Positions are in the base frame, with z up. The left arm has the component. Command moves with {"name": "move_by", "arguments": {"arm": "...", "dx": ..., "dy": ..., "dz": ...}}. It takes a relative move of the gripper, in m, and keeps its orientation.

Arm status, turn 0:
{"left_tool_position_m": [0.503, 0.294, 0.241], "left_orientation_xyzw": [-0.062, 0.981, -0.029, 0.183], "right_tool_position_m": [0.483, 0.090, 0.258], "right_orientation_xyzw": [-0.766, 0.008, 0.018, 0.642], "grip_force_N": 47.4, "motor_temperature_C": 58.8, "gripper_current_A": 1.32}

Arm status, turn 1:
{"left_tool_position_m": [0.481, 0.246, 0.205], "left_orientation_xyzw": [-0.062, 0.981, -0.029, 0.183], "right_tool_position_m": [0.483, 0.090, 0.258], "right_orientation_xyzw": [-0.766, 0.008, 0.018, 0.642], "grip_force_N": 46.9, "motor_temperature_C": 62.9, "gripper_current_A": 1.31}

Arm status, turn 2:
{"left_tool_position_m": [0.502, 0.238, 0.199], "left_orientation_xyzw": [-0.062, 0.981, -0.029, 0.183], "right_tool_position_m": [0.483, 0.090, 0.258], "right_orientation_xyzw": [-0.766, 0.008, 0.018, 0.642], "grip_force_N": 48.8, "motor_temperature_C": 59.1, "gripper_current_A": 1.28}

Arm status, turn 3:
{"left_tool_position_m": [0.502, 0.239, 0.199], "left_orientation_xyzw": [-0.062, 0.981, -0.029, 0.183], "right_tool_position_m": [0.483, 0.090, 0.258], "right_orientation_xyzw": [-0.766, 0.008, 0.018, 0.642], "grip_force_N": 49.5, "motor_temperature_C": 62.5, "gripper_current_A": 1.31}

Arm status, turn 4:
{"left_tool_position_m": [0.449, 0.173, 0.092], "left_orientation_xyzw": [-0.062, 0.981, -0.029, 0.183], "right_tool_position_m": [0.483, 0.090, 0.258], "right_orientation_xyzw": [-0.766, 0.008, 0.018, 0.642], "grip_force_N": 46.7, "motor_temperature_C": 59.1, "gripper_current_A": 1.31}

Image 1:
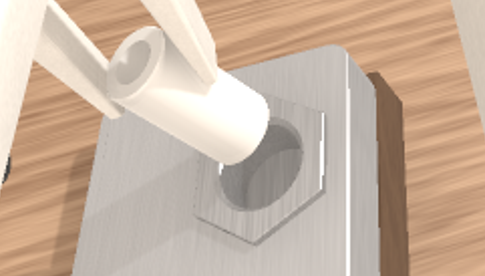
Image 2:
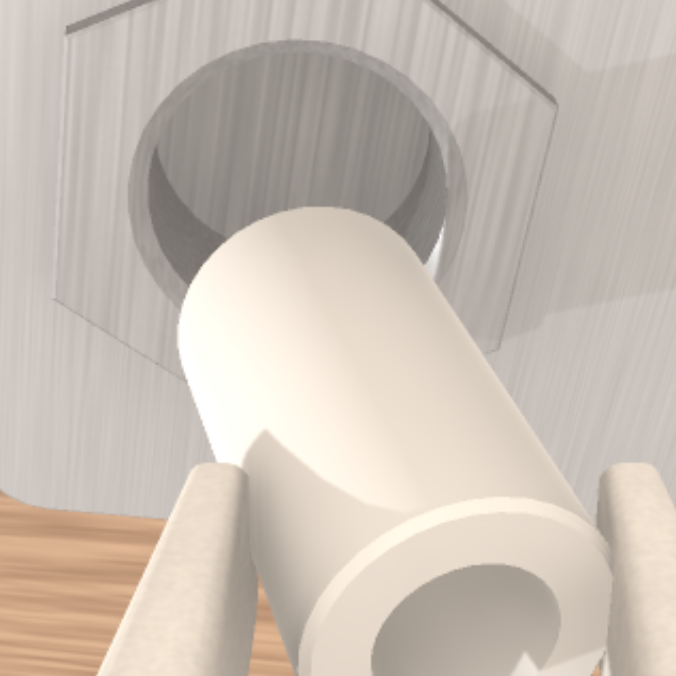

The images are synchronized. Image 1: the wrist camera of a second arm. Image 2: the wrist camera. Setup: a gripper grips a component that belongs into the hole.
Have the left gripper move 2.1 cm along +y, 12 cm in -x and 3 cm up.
{"name": "move_by", "arguments": {"arm": "left", "dx": -0.120, "dy": 0.021, "dz": 0.030}}
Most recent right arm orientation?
[-0.766, 0.008, 0.018, 0.642]
